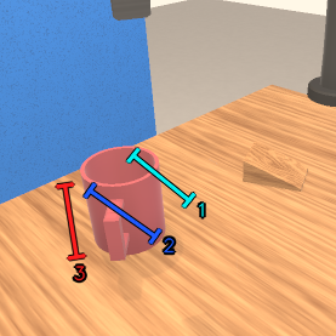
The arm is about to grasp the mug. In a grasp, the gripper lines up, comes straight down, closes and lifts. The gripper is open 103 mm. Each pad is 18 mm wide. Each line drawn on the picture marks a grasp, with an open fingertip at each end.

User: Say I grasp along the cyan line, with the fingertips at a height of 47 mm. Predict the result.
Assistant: It slips out as the fingers close.
